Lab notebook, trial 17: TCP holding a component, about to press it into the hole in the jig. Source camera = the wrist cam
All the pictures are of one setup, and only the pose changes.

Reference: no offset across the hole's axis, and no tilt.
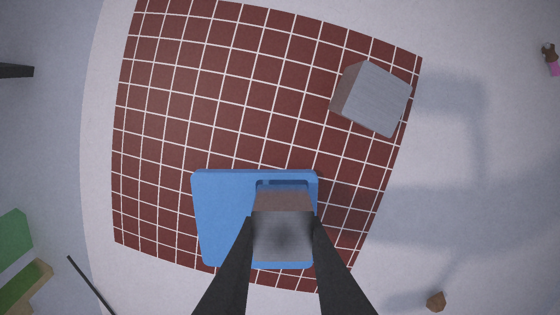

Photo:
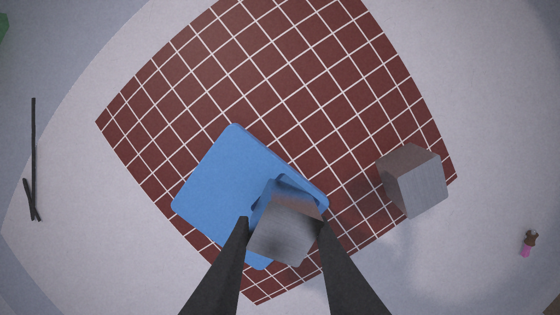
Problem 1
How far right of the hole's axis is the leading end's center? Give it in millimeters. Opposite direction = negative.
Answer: -3
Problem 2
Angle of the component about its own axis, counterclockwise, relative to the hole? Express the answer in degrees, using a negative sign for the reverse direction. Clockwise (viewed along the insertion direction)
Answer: 14.7
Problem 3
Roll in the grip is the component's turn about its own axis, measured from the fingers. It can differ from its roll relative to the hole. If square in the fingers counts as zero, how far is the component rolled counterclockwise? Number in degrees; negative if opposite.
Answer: -25.3
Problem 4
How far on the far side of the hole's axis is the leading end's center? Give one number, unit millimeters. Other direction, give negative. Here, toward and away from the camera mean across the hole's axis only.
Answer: -1
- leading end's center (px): x=281, y=208

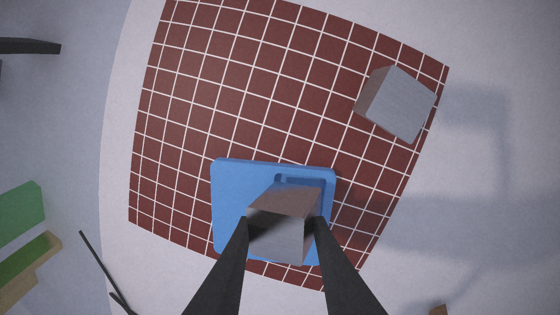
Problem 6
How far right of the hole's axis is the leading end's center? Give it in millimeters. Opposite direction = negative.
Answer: -1
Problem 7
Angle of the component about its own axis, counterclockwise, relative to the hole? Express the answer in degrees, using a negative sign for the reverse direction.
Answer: 3.7
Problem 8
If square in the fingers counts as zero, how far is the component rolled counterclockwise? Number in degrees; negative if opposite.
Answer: 0.2
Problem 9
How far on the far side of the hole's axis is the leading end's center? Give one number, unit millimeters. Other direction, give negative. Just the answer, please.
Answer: 1
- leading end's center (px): x=296, y=206

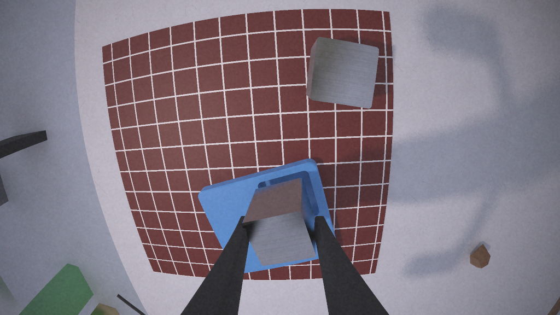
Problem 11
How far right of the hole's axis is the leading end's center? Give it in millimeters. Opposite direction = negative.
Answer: -3
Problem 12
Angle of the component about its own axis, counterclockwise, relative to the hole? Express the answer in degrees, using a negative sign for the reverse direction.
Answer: 1.0
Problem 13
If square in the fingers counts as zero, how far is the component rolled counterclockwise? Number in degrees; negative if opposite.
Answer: 18.3
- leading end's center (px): x=285, y=204

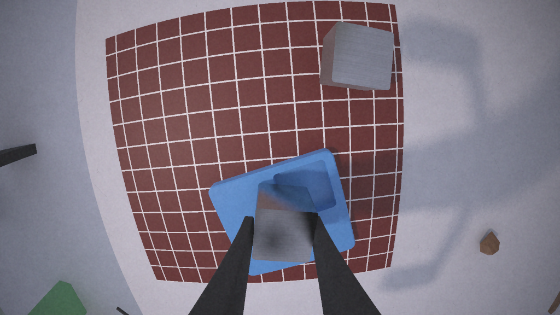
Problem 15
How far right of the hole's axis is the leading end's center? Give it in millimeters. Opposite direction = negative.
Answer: -21
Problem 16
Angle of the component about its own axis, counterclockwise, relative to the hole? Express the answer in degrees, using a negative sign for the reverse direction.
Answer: -24.4
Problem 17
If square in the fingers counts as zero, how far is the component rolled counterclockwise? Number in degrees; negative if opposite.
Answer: -6.1
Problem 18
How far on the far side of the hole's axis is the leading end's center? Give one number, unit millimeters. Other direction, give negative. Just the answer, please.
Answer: 9
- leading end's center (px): x=280, y=207

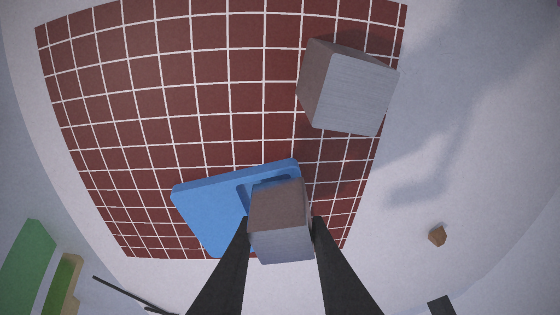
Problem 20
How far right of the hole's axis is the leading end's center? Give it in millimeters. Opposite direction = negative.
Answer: 11
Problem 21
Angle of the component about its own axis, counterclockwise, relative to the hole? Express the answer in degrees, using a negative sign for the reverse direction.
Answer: 1.2
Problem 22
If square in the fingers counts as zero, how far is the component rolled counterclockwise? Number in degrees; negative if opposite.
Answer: 12.5
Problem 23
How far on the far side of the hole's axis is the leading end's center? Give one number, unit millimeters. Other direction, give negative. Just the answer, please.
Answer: -1
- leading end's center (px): x=282, y=199

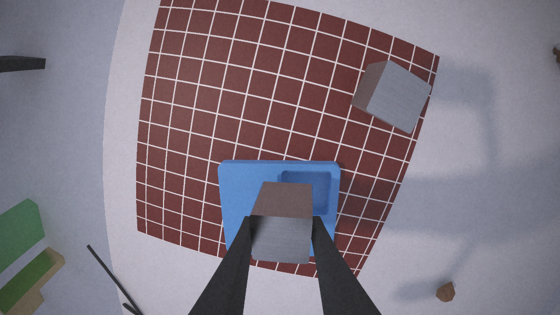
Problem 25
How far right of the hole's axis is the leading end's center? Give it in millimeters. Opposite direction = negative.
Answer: -16
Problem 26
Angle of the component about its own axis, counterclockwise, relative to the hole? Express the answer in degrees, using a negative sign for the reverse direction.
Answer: -0.6
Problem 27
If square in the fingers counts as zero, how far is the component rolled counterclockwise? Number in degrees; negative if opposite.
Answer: -0.2
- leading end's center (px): x=287, y=204

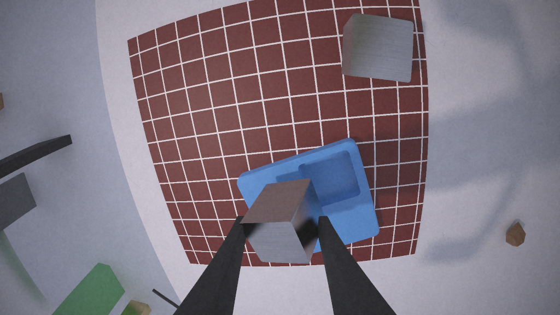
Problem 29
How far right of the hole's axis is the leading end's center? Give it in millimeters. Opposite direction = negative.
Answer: -27
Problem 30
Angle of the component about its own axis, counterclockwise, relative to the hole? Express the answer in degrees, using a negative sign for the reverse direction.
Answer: -1.9
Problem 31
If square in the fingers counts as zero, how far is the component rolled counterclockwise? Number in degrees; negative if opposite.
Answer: 22.4
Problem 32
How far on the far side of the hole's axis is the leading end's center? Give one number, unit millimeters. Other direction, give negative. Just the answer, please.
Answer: 11
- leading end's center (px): x=295, y=201
